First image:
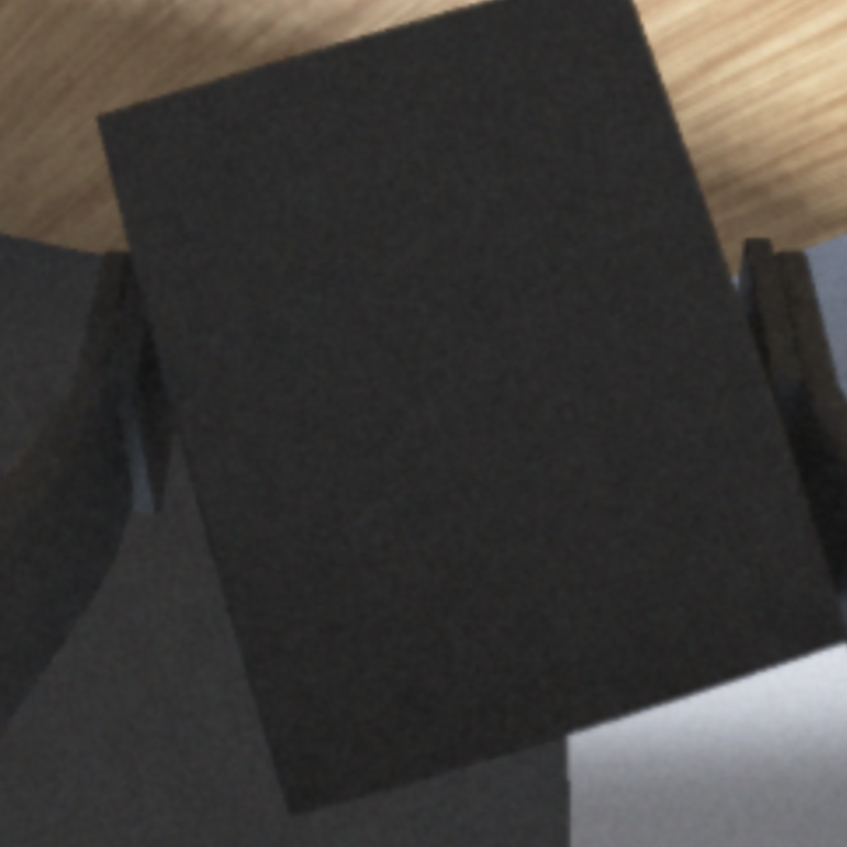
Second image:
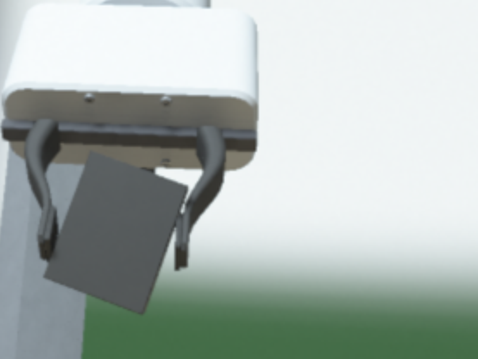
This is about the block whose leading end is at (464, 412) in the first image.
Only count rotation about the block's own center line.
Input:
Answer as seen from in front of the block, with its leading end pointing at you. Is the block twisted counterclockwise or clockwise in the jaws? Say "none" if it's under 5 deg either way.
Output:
Clockwise
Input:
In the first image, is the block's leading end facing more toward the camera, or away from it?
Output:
Away
